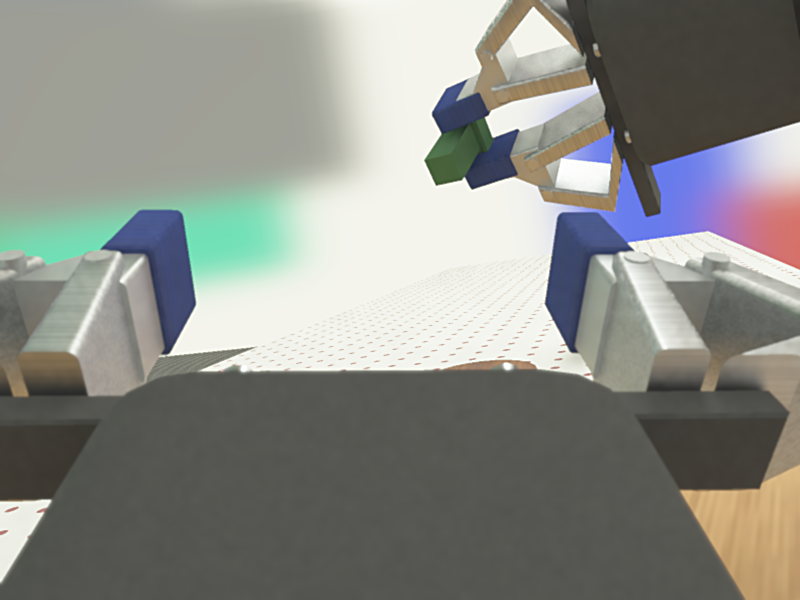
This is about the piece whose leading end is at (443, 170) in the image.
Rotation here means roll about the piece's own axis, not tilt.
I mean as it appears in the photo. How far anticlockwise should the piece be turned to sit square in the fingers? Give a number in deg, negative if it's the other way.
5
